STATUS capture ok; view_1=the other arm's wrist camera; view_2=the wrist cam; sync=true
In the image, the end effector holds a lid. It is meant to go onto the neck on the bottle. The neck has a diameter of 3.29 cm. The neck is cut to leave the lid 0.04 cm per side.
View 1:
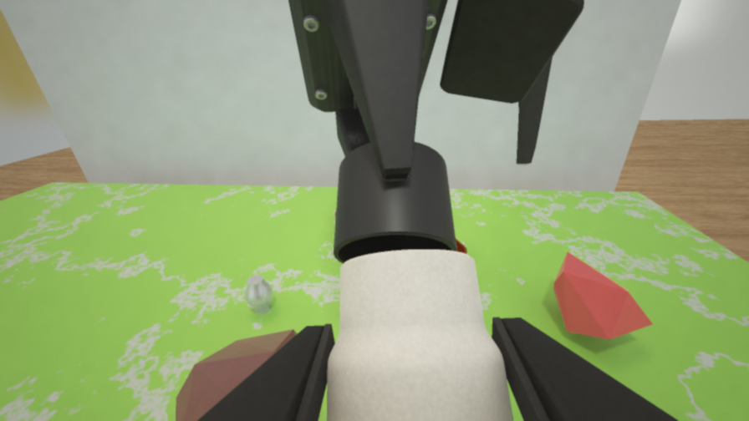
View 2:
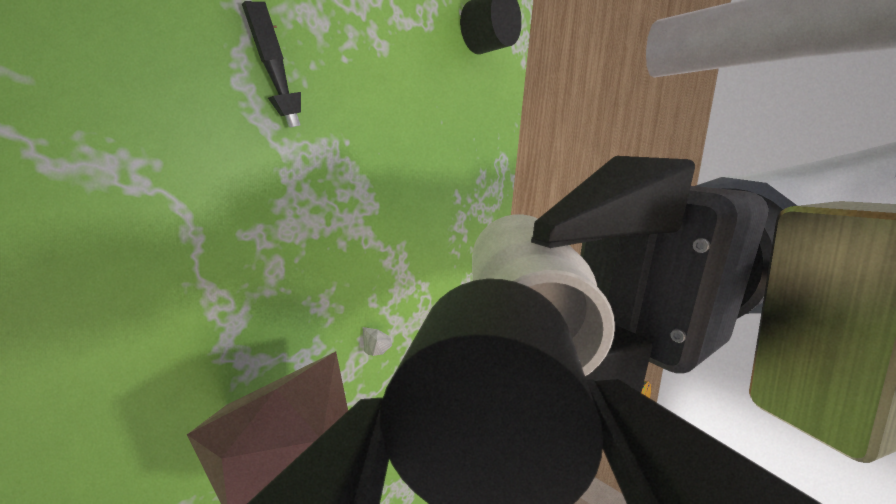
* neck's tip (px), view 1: (406, 264)
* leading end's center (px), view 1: (394, 256)
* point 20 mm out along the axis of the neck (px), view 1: (400, 191)
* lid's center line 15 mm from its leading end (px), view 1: (393, 211)
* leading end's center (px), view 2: (494, 350)
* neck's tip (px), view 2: (548, 332)
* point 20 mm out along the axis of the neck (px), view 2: (568, 380)
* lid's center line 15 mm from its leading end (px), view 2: (490, 386)
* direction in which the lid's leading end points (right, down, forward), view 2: [0.17, -0.23, 0.96]
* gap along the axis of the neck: 5.2 mm
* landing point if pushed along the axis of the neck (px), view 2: (492, 339)
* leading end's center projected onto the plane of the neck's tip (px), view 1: (395, 273)

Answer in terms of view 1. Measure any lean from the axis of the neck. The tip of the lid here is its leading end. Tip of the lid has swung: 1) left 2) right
1

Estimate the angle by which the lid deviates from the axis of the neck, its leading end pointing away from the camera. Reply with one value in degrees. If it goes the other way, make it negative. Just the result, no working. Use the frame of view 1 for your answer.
-6

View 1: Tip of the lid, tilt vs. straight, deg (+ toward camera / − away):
6°

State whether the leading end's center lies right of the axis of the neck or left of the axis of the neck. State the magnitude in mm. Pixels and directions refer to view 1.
3.0 mm left

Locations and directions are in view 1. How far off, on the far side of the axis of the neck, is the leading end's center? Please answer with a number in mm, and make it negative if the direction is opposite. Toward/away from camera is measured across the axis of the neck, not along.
13.7

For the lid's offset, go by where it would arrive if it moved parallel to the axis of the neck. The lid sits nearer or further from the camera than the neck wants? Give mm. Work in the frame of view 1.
Further, 13.7 mm.

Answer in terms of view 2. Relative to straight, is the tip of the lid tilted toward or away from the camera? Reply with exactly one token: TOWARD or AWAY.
AWAY
